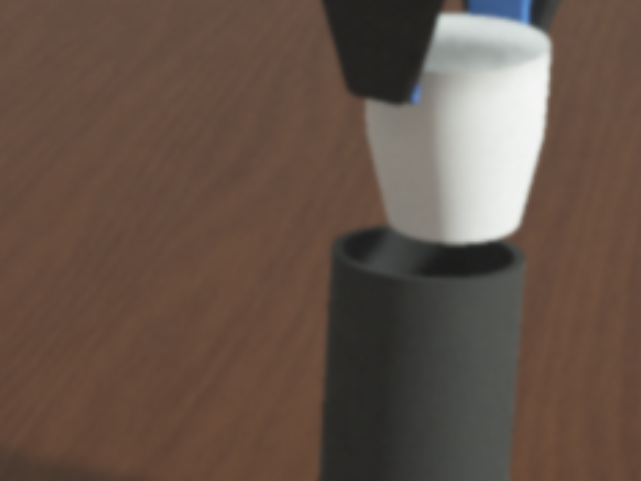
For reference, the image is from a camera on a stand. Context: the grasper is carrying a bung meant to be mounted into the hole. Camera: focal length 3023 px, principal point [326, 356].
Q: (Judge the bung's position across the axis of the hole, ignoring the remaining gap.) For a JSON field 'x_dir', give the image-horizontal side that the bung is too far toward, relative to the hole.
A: right
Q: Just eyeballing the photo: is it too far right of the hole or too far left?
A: It's too far right.
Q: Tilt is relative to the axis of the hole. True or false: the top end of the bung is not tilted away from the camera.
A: True
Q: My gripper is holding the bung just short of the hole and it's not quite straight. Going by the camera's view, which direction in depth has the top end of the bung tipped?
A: Toward the camera
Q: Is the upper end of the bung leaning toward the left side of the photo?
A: Yes
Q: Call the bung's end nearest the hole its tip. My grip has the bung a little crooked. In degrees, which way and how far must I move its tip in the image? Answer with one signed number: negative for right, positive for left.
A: 2.9°
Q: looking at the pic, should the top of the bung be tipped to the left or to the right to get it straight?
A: right
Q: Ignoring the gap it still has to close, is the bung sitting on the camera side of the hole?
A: Yes
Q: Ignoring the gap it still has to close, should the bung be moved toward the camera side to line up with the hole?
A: No
